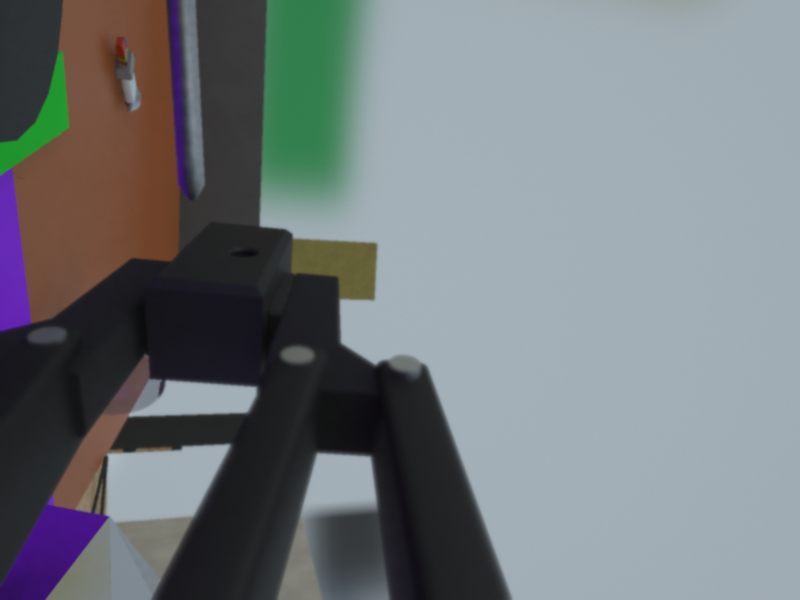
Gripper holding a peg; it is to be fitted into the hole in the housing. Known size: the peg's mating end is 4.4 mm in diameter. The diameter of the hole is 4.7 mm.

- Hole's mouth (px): [243, 252]
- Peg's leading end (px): [192, 199]
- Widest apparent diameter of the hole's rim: 26 px
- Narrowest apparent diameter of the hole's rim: 8 px
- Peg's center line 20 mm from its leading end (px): [185, 79]
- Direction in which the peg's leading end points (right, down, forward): [-0.06, 0.95, 0.31]
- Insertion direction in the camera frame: [-0.11, 0.92, 0.37]
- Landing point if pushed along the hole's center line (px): [193, 248]
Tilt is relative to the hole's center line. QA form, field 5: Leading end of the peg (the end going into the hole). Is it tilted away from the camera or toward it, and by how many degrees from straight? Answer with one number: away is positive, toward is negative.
-5°
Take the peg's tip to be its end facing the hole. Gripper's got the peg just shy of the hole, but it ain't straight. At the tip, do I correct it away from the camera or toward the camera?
Away
